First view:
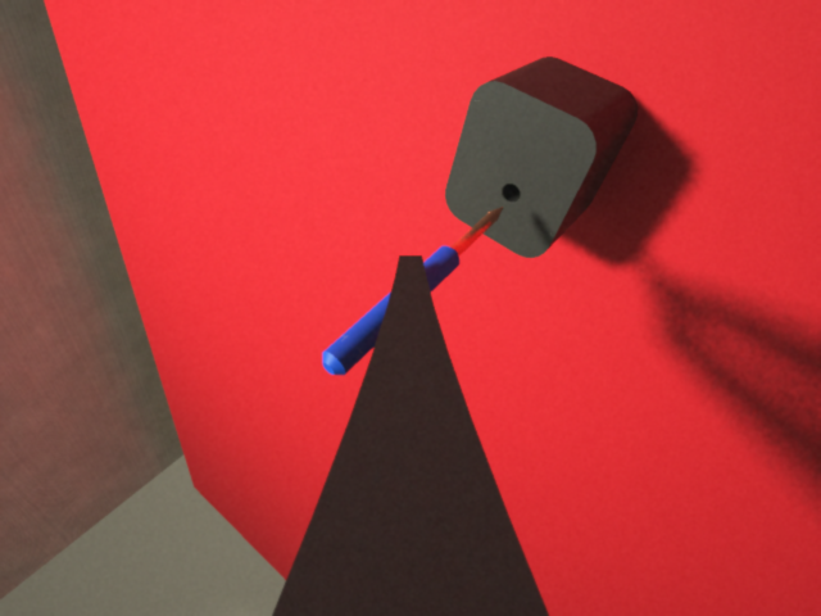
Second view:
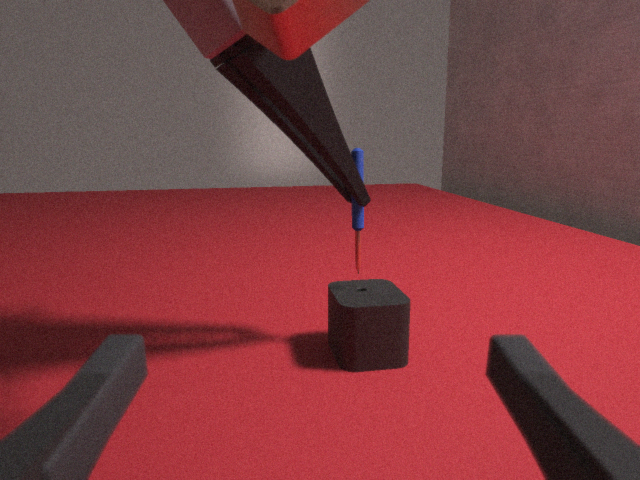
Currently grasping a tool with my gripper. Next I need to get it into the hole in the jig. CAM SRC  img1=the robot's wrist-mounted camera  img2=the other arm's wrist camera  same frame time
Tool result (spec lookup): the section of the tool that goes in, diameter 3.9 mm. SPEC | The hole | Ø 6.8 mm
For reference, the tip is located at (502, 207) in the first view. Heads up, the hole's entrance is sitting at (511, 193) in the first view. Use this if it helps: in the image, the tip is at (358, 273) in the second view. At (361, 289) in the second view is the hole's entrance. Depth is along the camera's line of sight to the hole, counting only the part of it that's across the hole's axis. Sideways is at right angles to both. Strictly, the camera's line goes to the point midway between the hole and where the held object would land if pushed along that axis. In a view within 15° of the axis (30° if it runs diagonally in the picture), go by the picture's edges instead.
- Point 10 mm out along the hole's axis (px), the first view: (497, 204)
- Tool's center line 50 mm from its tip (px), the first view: (408, 294)
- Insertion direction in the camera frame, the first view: [0.59, -0.50, 0.63]
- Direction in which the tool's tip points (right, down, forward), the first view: [0.63, -0.59, 0.51]
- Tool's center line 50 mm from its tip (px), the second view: (357, 198)
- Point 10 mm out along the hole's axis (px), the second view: (361, 275)
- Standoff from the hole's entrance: 11 mm
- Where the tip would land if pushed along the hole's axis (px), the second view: (358, 289)
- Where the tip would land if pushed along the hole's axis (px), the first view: (517, 195)

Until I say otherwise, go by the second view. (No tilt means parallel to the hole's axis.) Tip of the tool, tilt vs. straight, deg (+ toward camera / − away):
9°

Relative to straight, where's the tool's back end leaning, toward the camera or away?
It's leaning away from the camera.

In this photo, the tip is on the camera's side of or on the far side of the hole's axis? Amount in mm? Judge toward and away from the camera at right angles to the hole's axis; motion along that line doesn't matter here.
Camera's side, 1 mm

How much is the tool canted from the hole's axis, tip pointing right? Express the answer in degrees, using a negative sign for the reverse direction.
1

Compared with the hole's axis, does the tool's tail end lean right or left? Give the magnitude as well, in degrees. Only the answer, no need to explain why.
Left, 1 deg
